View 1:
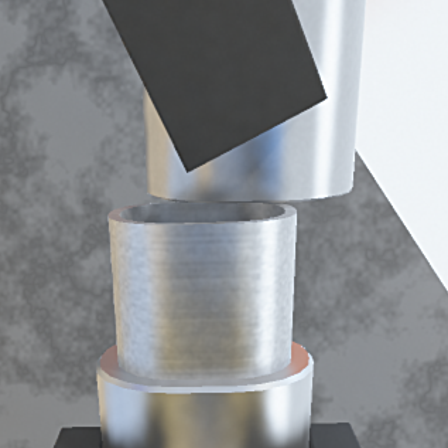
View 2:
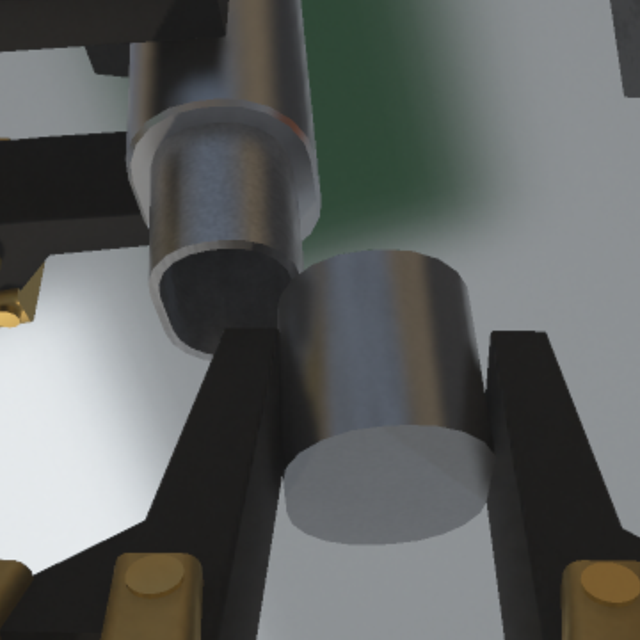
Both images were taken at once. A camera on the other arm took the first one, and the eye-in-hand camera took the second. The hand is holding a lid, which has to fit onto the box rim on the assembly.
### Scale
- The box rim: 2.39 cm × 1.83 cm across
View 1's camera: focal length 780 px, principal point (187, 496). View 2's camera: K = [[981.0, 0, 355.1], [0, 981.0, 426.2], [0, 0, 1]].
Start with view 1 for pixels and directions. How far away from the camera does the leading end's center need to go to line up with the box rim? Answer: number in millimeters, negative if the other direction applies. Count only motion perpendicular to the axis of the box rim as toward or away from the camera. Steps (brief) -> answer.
View 1: leading end at (248, 188), box rim at (202, 211)
View 2: leading end at (372, 325), box rim at (231, 306)
Let g be the gap along the axis, d the offset away from view 1's camera, and s the offset to the right in view 1
s ≈ 6.3 mm
In view 1 it looks 3.0 mm out along the axis: 0.99 g + 0.15 d = 3.0
In view 2 it looks 18.0 mm across the axis (right is positive): 0.99 d + 0.13 s = 18.0
Solving: g = 0.4 mm, d = 17.4 mm
Final answer: -17.4

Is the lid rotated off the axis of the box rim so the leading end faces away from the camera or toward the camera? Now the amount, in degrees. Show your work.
If it were straight, the lid would be seen about 83° from end-on
It's seen about 82° from end-on
Its back end leans 83 - 82 = 1° toward the camera, so its leading end points away from the camera
Final answer: away, 1°

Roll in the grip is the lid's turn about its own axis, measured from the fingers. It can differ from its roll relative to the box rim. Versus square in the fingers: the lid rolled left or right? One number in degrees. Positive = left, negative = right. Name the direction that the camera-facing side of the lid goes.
1

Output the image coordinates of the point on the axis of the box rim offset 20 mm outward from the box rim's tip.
(199, 28)

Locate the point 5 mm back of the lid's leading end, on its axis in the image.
(249, 151)

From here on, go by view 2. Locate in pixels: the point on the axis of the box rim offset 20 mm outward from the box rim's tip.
(236, 445)

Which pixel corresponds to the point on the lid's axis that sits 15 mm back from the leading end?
(382, 424)

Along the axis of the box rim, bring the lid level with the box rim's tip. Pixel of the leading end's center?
(372, 322)

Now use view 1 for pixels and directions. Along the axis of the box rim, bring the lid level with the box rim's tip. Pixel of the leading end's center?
(248, 191)

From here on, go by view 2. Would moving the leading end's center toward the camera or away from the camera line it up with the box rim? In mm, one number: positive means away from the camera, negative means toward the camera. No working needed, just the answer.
-5.7

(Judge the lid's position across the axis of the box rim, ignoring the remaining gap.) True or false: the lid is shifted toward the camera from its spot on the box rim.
False
